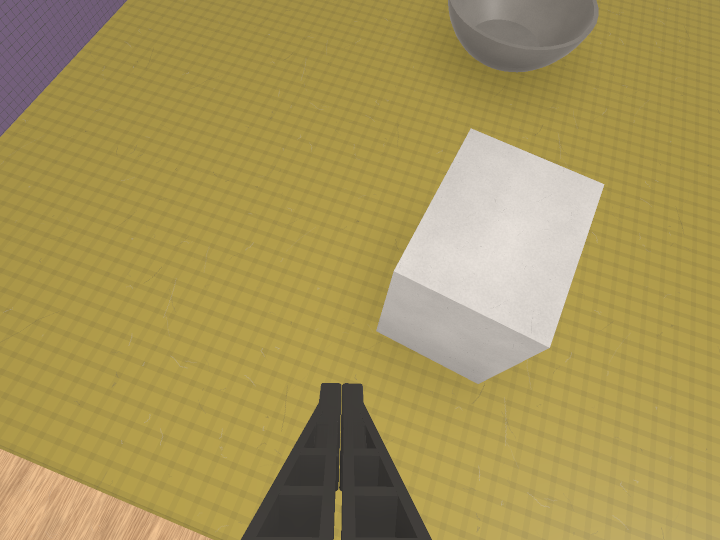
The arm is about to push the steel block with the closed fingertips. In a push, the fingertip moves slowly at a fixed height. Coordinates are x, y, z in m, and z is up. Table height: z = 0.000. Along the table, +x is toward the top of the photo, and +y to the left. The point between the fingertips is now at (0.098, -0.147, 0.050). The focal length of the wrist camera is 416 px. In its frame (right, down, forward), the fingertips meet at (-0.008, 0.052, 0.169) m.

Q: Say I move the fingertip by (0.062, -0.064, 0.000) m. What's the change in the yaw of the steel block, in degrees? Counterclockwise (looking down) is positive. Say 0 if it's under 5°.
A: 0
